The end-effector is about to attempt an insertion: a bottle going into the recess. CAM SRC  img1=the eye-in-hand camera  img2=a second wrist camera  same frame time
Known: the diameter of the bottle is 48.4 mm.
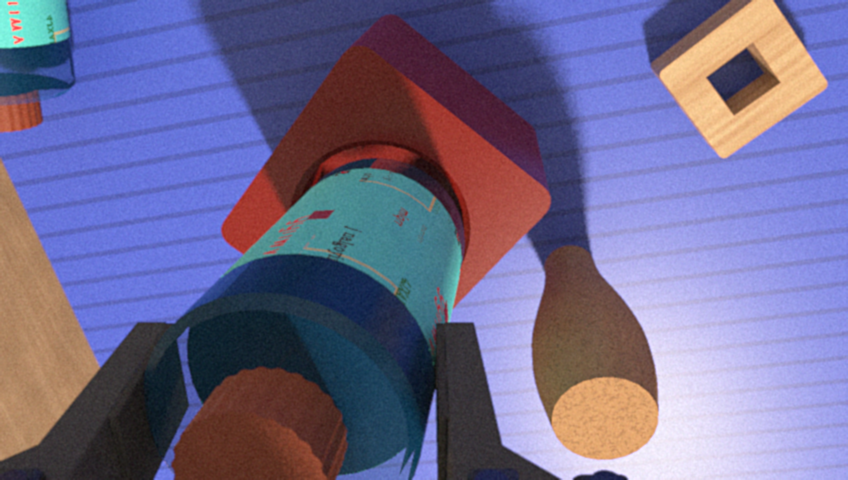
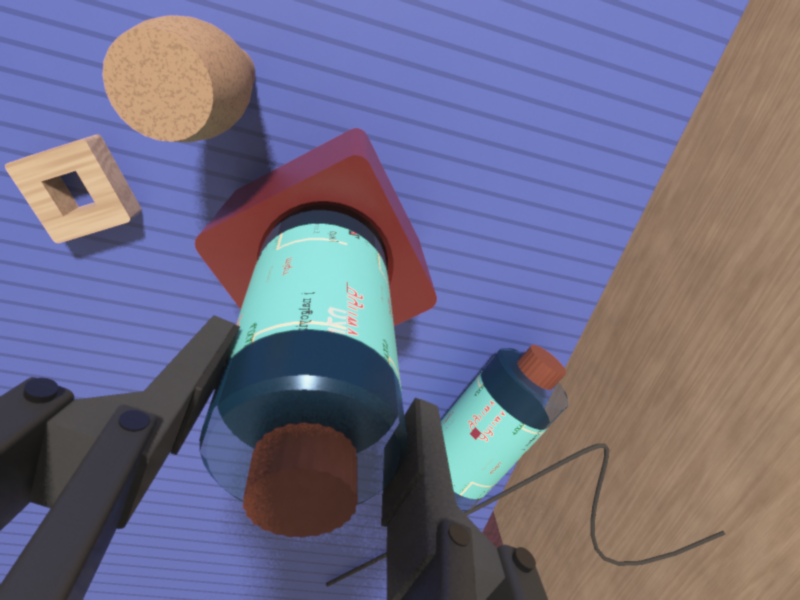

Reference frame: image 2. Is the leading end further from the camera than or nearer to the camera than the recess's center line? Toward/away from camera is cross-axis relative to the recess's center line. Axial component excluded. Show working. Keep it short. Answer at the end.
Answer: Image 2: leading end at [323, 266], recess at [326, 267]
Image 1: leading end at [382, 237], recess at [379, 228]
Let g be the gap along the axis, d the offset away from image 2's camera, and s the offset to the right in image 2
s ≈ -0.9 mm
In image 2 it looks -0.1 mm out along the axis: 0.41 g + 0.91 d + 0.01 s = -0.1
In image 1 it looks 2.3 mm out along the axis: 0.44 g - 0.75 d + 0.5 s = 2.3
Solving: g = 3.4 mm, d = -1.6 mm
So: Nearer

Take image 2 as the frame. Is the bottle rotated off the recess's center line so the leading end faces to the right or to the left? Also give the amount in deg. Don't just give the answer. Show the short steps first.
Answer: Leading end at [323, 266]
50 mm back along its center line: [316, 346]
If it were straight, that would be at [313, 333]
The difference has a component of 4.5 px to the right
At about 3.35 px/mm, that's 4.5 / 3.35 = 1.3 mm
Its rear end leans asin(1.3 / 50) = 1° that way, so its leading end points to the left
So: Left, 1 deg

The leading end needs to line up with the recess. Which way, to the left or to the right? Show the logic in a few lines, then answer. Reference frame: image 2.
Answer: Leading end at [323, 266], recess at [326, 267]
Gap along the axis ≈ 3.4 mm
Pushed straight in, it lands at [324, 262]
Its miss has a component of 2.3 px to the left
Scale that way ≈ 2.55 px/mm
Offset = 2.3 / 2.55 = 0.9 mm
So: Right

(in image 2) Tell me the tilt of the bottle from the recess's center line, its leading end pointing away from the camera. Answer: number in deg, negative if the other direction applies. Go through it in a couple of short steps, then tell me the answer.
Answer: Leading end at [323, 266]
50 mm back along its center line: [316, 346]
If it were straight, that would be at [313, 333]
The difference has a component of 13.1 px further from the camera
At about 2.8 px/mm, that's 13.1 / 2.8 = 4.7 mm
Its rear end leans asin(4.7 / 50) = 5° that way, so its leading end points nearer to the camera
So: -5

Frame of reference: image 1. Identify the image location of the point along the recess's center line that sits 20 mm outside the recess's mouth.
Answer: [368, 259]

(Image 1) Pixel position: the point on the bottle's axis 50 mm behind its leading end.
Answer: [339, 315]

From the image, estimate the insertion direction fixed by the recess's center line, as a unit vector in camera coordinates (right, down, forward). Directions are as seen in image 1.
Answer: [0.08, -0.43, 0.90]

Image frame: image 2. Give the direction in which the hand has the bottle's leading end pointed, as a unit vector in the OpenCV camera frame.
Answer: [-0.08, -0.55, 0.83]

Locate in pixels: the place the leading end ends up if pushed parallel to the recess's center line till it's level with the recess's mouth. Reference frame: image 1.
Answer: [383, 232]

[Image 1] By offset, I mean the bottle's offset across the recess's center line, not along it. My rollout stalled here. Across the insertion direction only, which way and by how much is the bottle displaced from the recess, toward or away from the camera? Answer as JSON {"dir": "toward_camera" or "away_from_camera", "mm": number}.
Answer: {"dir": "away_from_camera", "mm": 0.9}

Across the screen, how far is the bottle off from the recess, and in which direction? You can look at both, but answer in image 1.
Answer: 1.7 mm to the right
